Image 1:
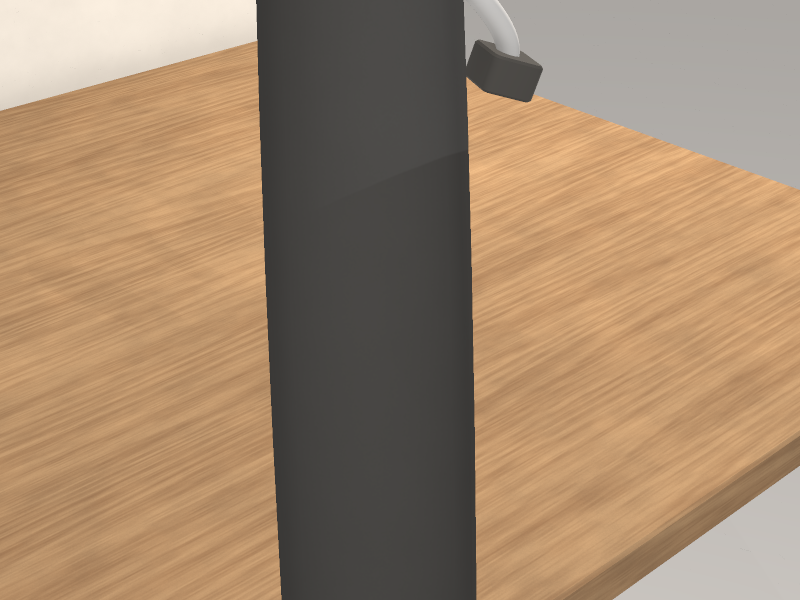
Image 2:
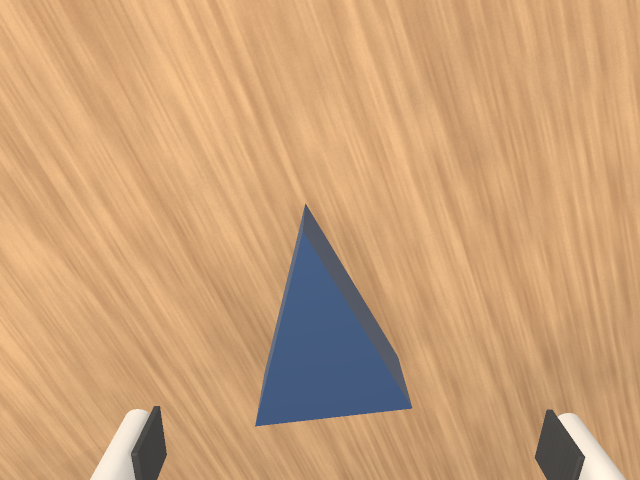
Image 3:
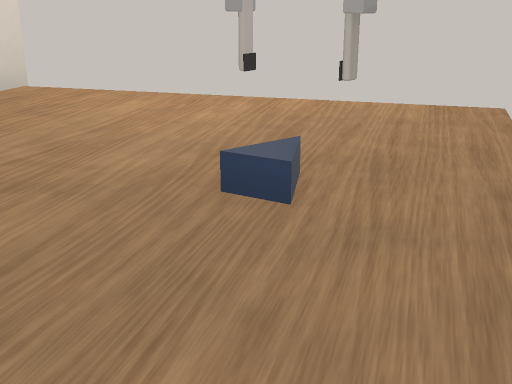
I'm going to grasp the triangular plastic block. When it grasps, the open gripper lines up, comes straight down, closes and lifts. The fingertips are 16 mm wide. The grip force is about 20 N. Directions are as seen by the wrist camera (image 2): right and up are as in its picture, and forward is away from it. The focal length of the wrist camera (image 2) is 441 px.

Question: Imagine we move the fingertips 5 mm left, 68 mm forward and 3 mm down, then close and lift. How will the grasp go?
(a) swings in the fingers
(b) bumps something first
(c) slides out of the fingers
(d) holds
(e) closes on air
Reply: d

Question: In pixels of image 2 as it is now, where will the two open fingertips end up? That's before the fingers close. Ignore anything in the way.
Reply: [212, 364] and [444, 366]

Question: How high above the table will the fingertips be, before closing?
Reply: 32 mm
